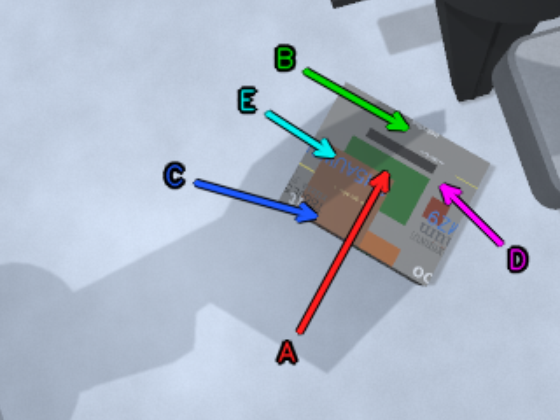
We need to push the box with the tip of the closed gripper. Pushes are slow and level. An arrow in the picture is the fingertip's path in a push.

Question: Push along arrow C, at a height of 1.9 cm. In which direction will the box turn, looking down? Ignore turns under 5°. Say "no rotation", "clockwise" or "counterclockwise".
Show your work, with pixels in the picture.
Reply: The push goes from (196, 183) to (314, 216).
In the picture, it goes mostly right.
The center of mass is at (381, 184).
The push's line passes below the center of mass.
Pushing right, below the center of mass, turns it counterclockwise.
Answer: counterclockwise
